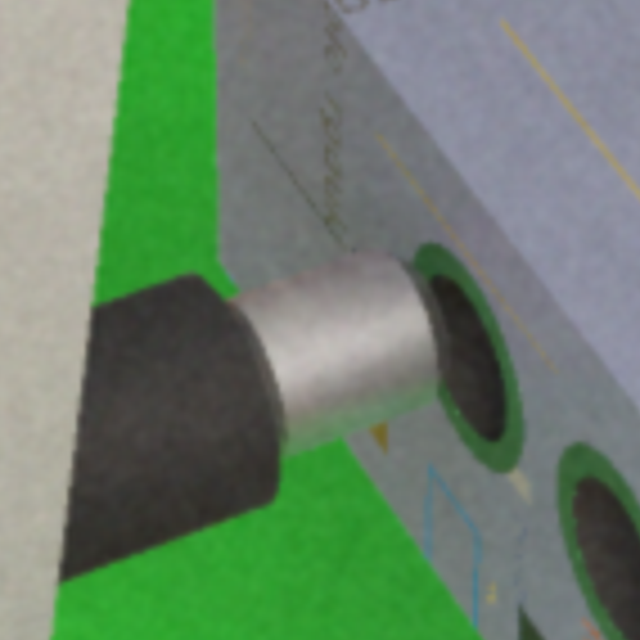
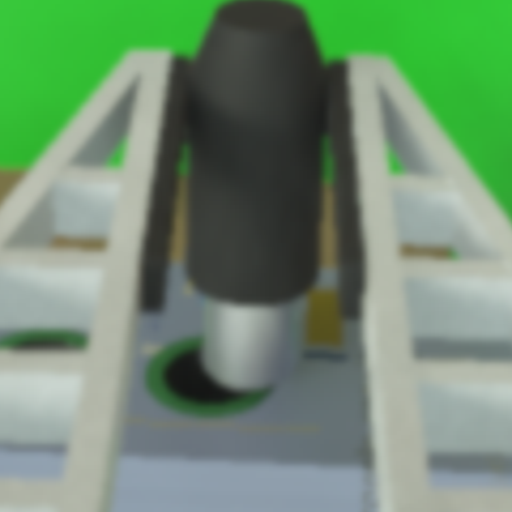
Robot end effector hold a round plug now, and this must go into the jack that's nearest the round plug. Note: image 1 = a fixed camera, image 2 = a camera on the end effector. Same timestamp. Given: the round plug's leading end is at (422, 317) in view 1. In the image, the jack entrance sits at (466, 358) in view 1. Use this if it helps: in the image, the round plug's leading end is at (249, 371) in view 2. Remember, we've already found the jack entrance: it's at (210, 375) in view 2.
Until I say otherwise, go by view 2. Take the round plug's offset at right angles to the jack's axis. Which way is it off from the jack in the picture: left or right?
Right
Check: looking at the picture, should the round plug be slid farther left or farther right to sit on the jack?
Farther left
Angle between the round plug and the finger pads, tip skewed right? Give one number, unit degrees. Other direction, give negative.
0
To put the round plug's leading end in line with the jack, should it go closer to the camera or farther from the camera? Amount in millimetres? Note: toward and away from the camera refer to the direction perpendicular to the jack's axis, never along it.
farther, 0.3 mm
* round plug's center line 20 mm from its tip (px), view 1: (140, 420)
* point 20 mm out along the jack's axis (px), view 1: (184, 463)
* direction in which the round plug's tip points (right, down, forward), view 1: [0.86, -0.28, 0.44]
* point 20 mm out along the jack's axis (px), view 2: (213, 227)
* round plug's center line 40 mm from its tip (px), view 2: (259, 63)
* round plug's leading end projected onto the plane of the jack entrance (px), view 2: (248, 377)
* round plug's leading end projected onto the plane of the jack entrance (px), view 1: (434, 313)
